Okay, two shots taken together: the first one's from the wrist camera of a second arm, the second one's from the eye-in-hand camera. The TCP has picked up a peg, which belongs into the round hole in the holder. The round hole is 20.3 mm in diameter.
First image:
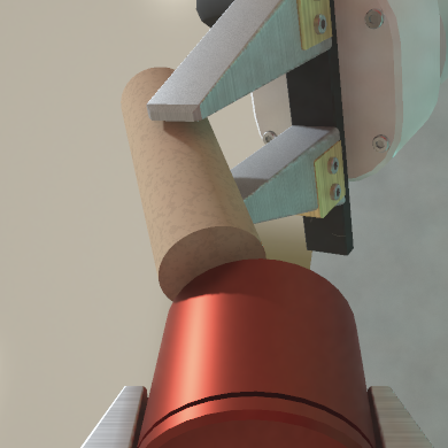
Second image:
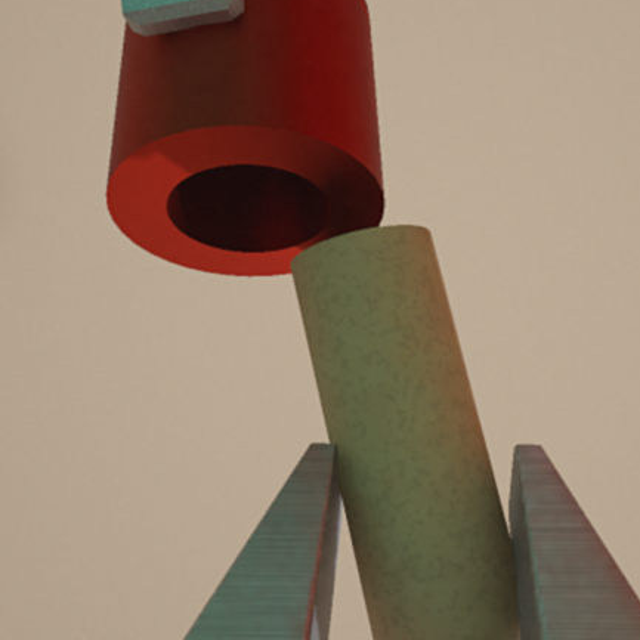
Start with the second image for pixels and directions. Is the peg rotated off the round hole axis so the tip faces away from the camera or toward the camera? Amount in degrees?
15° toward

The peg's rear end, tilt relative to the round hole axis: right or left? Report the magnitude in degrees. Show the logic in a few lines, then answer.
Tip at (361,250)
30 mm back along its center line: (415,477)
If it were straight, that would be at (375,476)
The difference has a component of 46.9 px right
At about 8.32 px/mm, that's 46.9 / 8.32 = 5.6 mm
Its rear end leans asin(5.6 / 30) = 11° that way, so its tip points left
Answer: 11° right

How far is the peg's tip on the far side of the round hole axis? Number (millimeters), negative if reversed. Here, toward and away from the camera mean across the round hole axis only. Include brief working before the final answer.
The second image: tip at (361,250), round hole at (250,212)
The first image: tip at (213,270), round hole at (260,337)
Let g be the gap along the axis, d the offset away from the second image's camera, and s the offset to the right in the second image
s ≈ 14.1 mm
In the second image it looks 4.6 mm out along the axis: 0.84 g + 0.54 d - 0.04 s = 4.6
In the first image it looks -8.5 mm across the axis (right is positive): -0.96 d - 0.28 s = -8.5
Solving: g = 3.1 mm, d = 4.7 mm
Answer: 4.7

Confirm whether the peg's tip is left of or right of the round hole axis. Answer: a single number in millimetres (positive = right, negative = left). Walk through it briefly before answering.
Tip at (361,250), round hole at (250,212)
Gap along the axis ≈ 3.1 mm
Pushed straight in, it lands at (360,230)
Its miss has a component of 109.2 px right
Scale that way ≈ 7.76 px/mm
Offset = 109.2 / 7.76 = 14.1 mm
Answer: 14.1
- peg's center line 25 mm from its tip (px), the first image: (187,189)
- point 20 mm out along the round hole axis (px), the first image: (262,271)
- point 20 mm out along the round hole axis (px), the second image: (248,359)
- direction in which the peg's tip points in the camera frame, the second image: [-0.24, -0.95, 0.19]
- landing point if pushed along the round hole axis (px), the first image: (211,280)

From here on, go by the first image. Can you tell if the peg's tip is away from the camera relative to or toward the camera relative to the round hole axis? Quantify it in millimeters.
11.6 mm toward

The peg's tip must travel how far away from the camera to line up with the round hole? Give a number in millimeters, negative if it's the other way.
11.6

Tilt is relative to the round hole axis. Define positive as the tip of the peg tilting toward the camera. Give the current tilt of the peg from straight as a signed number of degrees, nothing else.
-6
